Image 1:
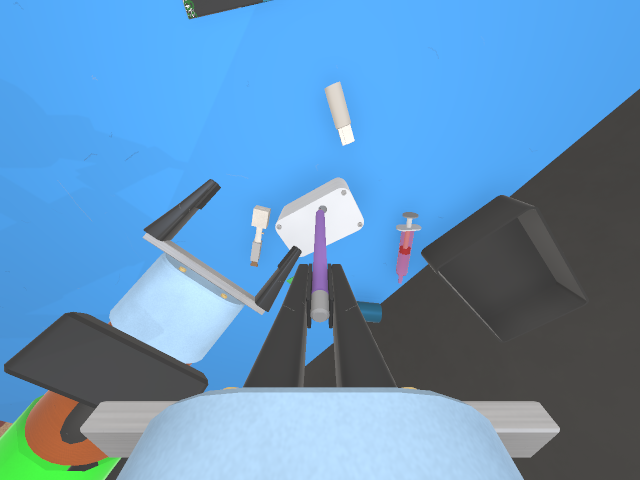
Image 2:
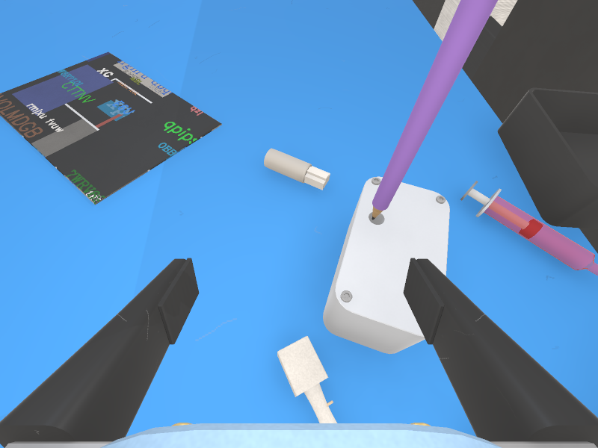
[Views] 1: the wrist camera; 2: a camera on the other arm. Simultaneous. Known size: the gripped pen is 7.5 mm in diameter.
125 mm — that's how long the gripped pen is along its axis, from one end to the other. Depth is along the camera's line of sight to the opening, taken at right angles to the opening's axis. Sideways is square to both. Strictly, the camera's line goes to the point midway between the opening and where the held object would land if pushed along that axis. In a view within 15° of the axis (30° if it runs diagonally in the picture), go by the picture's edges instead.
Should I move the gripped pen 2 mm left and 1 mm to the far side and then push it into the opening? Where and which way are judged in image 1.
Not yet. That move goes the wrong way. Shift the gripped pen 2 mm right and 1 mm to the far side. Then push it straight in.
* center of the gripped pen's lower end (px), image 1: (320, 208)
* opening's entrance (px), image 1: (322, 209)
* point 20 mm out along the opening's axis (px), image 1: (322, 217)
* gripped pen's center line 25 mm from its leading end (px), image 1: (320, 219)
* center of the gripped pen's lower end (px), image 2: (372, 219)
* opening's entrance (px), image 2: (376, 218)
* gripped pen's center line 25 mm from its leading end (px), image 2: (388, 186)
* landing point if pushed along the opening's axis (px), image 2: (372, 219)
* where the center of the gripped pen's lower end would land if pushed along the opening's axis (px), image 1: (320, 208)
